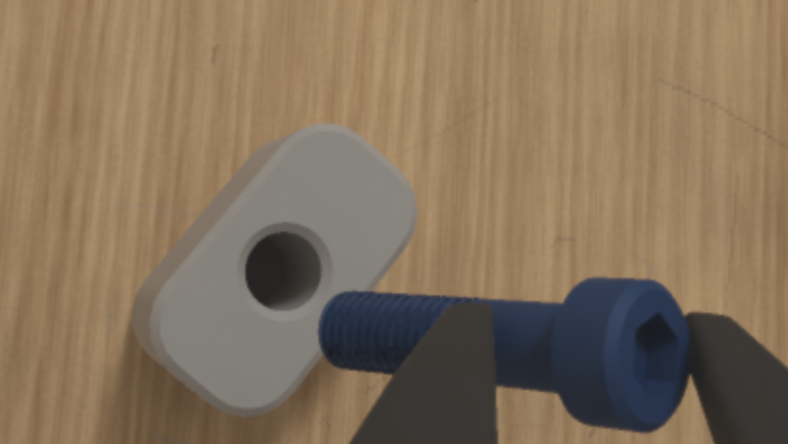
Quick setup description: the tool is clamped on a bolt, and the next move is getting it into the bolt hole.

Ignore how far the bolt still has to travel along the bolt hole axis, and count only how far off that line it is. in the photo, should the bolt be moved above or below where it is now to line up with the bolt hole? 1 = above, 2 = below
1

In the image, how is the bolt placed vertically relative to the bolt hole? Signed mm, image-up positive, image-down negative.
-7.0 mm

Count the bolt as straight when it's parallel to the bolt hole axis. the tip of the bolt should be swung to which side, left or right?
right

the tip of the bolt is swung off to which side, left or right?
left

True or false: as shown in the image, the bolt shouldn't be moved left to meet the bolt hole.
False

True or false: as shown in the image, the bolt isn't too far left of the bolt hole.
True

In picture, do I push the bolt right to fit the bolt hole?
No
